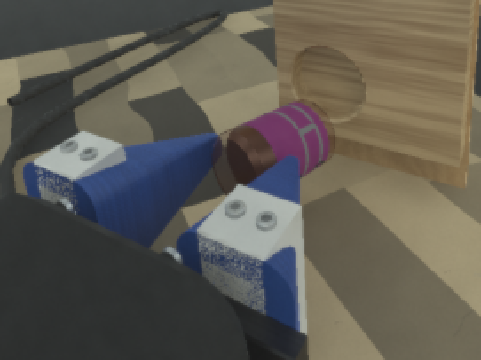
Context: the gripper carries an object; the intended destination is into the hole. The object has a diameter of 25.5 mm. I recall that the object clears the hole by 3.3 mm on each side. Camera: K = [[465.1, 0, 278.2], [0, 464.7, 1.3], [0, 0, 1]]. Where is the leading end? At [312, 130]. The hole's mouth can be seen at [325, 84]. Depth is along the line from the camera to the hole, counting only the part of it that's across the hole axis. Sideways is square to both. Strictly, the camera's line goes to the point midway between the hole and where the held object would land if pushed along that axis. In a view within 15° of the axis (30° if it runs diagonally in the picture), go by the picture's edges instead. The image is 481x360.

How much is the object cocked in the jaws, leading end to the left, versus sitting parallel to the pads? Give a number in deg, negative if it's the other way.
-14

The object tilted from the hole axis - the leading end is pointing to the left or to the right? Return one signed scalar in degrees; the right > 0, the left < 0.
+15

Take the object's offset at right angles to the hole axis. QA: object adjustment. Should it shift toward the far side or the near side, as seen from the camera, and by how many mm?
Near side, 10.1 mm

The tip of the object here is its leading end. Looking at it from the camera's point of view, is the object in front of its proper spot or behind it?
behind
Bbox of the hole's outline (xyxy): [290, 47, 363, 120]
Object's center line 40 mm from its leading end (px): [234, 170]
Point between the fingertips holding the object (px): [253, 154]
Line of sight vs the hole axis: 36 degrees
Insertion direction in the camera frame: [0.49, -0.28, 0.83]
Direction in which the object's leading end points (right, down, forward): [0.68, -0.13, 0.72]
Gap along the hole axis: 14.1 mm
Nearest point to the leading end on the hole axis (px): [310, 100]
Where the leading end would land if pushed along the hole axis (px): [326, 112]
